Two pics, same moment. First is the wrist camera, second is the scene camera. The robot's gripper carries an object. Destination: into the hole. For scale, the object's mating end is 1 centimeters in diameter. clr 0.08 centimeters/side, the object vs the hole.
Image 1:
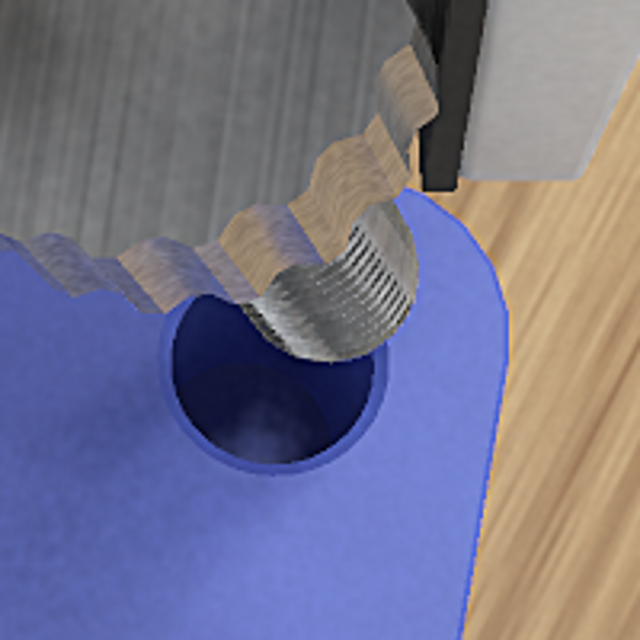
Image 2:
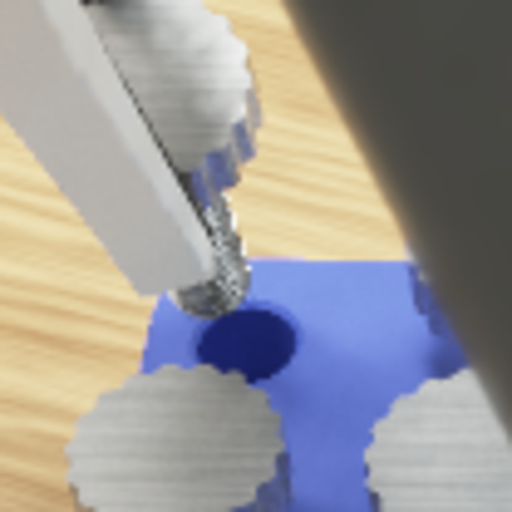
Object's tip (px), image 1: [332, 277]
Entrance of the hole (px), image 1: [273, 360]
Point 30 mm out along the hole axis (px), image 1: [319, 223]
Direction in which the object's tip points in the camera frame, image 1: [0.22, 0.33, 0.92]
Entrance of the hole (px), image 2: [246, 341]
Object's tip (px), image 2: [210, 283]
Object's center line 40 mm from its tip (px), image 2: [151, 118]
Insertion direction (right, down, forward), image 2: [0.09, 0.68, 0.72]
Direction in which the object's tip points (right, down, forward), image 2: [0.10, 0.47, 0.88]
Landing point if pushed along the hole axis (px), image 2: [220, 327]
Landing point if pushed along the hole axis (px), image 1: [320, 311]
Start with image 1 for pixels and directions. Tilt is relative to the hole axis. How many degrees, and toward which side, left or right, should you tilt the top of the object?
15 degrees, right
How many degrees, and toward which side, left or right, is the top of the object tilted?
15 degrees, left
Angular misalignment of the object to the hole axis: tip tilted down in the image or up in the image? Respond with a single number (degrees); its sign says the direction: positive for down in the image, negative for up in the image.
2
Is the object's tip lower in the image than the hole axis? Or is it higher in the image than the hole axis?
Higher
